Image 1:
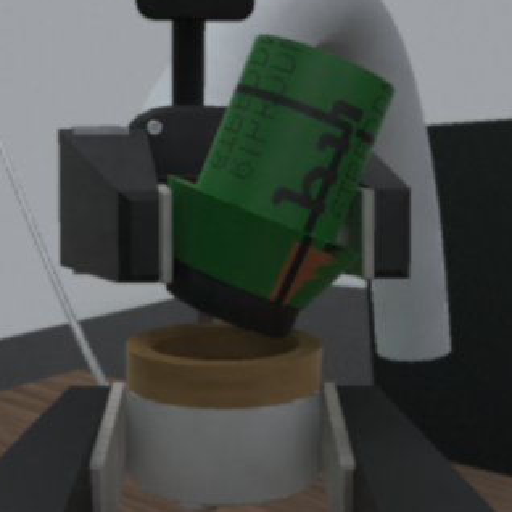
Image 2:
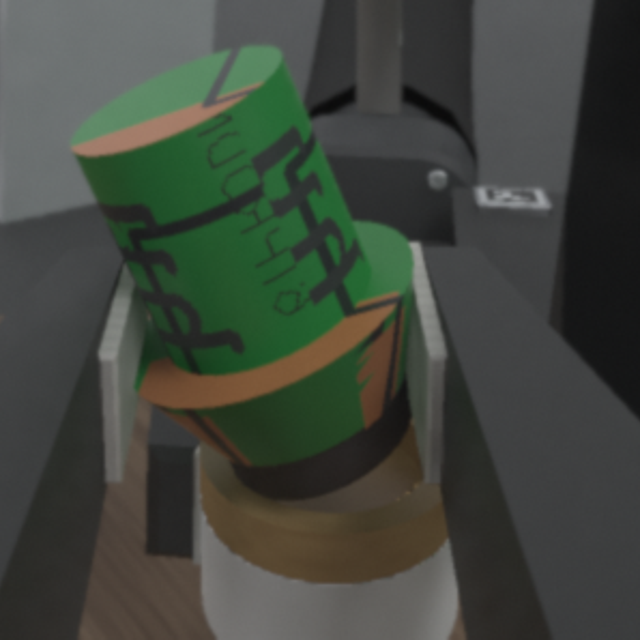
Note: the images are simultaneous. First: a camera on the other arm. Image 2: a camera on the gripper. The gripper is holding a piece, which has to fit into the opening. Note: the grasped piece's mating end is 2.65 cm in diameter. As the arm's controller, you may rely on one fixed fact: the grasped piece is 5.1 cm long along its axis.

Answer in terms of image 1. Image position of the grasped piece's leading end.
(225, 311)
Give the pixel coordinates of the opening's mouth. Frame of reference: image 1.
(223, 341)
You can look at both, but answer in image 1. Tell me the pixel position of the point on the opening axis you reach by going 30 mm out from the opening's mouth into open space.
(223, 183)
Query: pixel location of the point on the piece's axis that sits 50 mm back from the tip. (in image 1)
(322, 72)
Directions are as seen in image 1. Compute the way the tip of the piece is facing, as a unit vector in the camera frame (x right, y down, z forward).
[-0.37, 0.93, 0.01]
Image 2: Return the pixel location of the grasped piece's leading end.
(325, 433)
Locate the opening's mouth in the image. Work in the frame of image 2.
(330, 443)
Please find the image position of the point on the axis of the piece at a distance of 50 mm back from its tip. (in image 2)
(180, 107)
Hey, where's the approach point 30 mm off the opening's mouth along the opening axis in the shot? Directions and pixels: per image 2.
(332, 246)
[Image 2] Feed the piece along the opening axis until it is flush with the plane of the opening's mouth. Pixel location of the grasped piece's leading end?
(325, 464)
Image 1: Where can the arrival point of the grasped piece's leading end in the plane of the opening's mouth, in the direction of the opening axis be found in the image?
(225, 336)
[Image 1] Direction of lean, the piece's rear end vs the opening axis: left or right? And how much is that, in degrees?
Right, 22°
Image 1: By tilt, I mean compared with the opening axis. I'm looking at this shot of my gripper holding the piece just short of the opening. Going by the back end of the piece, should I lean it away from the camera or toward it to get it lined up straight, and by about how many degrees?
Toward the camera, 2°
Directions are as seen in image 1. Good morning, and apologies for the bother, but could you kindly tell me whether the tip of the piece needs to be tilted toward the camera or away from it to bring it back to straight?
Away
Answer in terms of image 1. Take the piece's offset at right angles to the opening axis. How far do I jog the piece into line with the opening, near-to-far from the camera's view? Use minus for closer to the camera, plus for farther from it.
-4.7 mm
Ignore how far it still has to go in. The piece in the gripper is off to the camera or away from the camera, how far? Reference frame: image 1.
Away from the camera, 4.7 mm.
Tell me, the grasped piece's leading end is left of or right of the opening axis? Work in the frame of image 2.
Left
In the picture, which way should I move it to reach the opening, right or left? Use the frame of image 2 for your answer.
right
